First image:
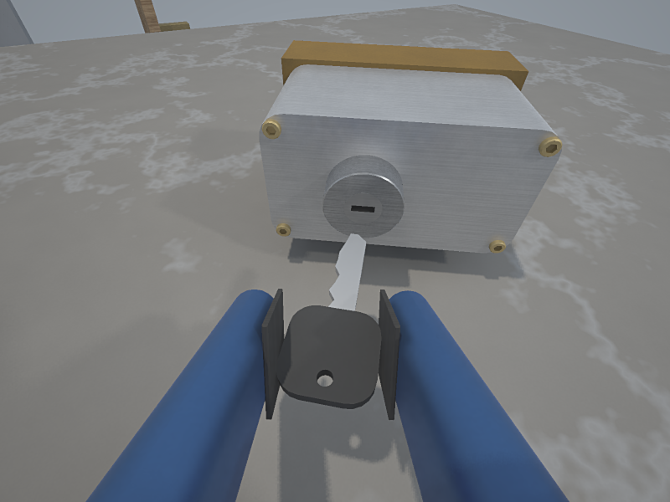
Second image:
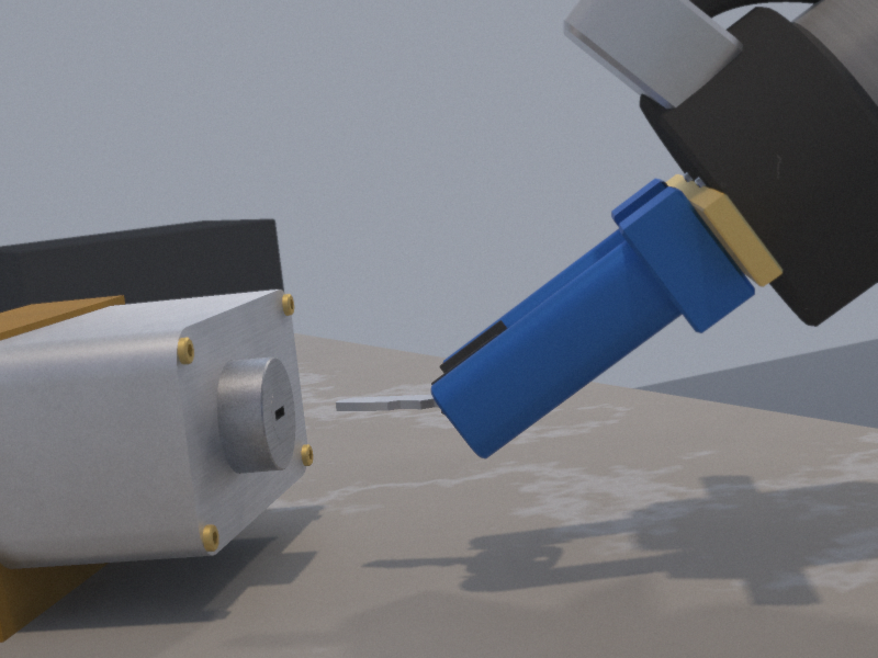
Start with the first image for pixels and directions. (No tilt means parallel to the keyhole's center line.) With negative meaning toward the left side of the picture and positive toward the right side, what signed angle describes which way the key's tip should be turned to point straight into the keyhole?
-5°
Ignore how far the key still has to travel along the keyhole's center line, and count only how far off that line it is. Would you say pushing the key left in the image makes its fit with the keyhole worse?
Yes
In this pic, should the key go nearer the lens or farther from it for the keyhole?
Farther
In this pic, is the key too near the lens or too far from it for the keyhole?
Too near
